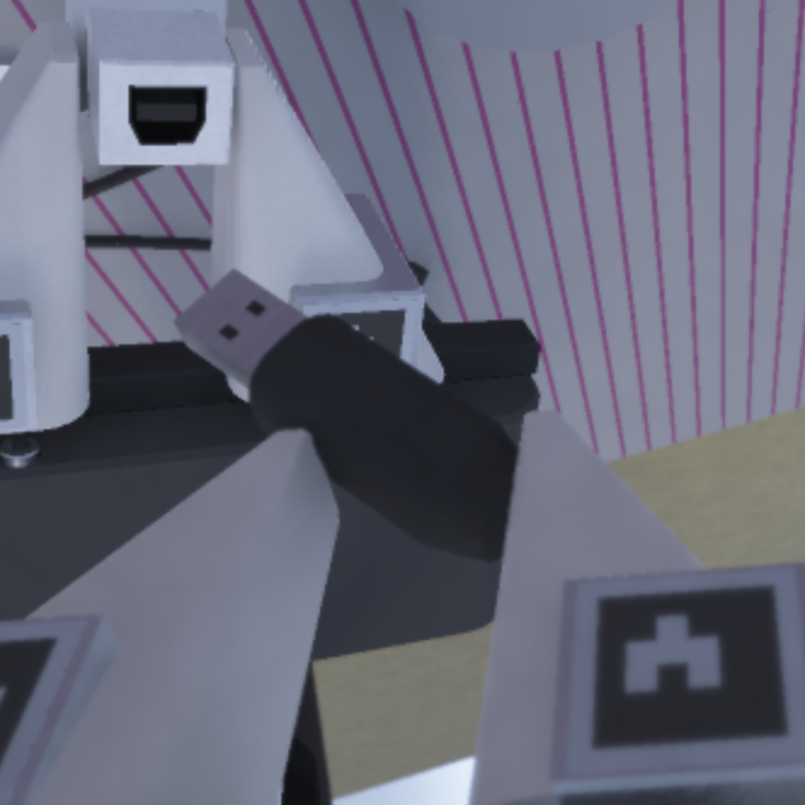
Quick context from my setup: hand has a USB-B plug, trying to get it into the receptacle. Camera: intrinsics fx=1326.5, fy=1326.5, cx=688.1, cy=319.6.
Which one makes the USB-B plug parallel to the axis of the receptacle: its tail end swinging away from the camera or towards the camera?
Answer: towards
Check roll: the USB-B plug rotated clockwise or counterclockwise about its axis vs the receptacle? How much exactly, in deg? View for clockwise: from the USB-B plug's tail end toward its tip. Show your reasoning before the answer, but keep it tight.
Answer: Across its tip, its midline runs from (183, 341) to (242, 288)
Matched to the receptacle, that would run from (180, 329) to (244, 300)
So it's rolled about 24° counterclockwise
Answer: counterclockwise, 24°
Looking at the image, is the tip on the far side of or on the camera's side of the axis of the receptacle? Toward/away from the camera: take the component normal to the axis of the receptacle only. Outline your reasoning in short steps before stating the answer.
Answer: Tip at (213, 314), receptacle at (167, 115)
Gap along the axis ≈ 30.1 mm
Pushed straight in, it lands at (169, 157)
Its miss has a component of 41.5 px away from the camera
Scale that way ≈ 7.57 px/mm
Offset = 41.5 / 7.57 = 5.5 mm
Answer: far side
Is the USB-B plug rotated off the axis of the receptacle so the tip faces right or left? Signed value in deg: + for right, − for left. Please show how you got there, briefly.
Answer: Tip at (213, 314)
30 mm back along its center line: (434, 465)
If it were straight, that would be at (272, 527)
The difference has a component of 175.4 px right
At about 11.55 px/mm, that's 175.4 / 11.55 = 15.2 mm
Its tail end leans asin(15.2 / 30) = 30° that way, so its tip points left
Answer: -30
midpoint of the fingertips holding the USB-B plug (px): (429, 465)
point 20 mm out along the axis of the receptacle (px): (195, 213)
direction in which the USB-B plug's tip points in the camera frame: [-0.81, -0.47, 0.34]
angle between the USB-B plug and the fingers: 55°
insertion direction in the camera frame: [-0.41, -0.61, 0.68]
